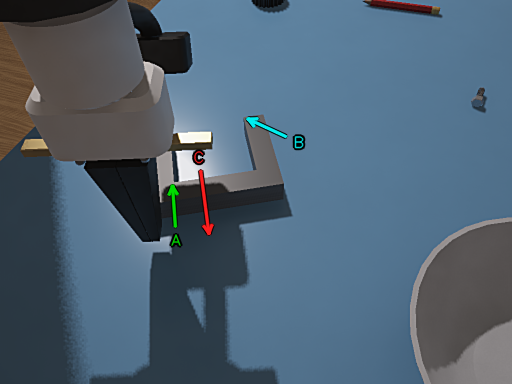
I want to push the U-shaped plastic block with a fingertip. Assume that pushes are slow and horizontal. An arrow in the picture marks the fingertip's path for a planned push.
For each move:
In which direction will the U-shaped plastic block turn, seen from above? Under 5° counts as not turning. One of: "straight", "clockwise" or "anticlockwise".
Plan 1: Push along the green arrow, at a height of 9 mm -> clockwise
